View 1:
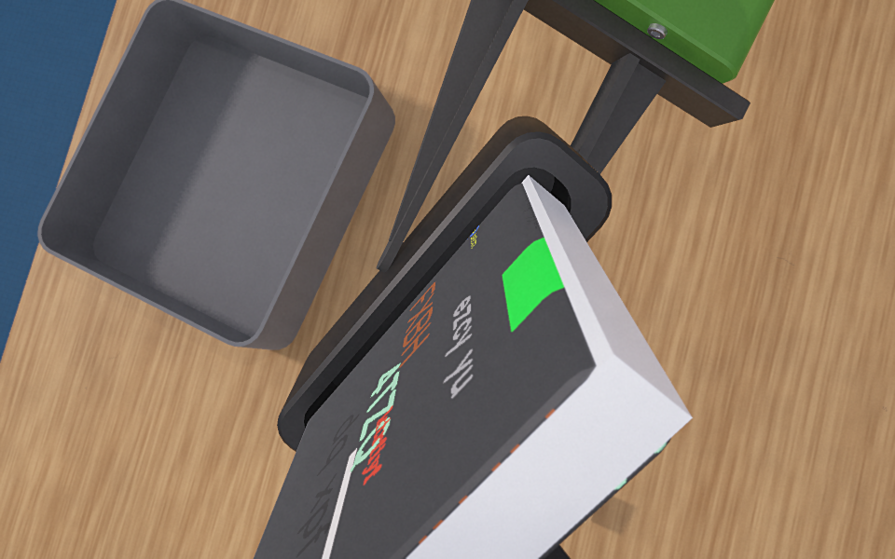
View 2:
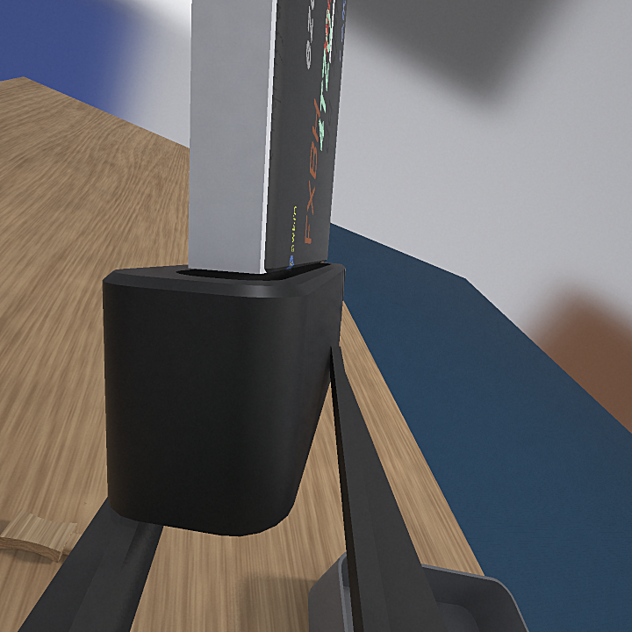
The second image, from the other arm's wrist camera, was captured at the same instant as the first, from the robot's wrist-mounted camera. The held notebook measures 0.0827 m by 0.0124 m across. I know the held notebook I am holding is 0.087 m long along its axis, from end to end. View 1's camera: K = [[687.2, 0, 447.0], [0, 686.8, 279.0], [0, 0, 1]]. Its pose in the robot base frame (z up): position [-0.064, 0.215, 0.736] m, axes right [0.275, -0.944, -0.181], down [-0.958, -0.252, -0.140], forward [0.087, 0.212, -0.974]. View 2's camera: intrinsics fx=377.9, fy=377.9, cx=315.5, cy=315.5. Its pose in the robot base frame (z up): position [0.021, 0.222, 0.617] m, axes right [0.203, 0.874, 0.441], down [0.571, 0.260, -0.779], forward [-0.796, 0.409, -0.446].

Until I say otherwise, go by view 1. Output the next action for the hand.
It's lined up and straight, so guide it straight in.
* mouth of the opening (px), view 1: (429, 321)
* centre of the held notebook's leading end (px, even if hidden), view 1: (425, 326)
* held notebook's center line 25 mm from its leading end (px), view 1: (418, 377)
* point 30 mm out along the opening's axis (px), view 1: (422, 382)
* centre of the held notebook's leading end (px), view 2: (286, 263)
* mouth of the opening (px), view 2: (284, 266)
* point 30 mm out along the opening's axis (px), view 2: (292, 134)
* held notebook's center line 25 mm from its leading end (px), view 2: (292, 155)
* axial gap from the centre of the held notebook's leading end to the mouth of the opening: 0.7 mm
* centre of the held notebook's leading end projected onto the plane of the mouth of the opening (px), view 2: (286, 266)
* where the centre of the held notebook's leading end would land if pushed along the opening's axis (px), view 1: (425, 325)
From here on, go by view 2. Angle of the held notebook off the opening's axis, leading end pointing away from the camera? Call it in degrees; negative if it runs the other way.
-0.1
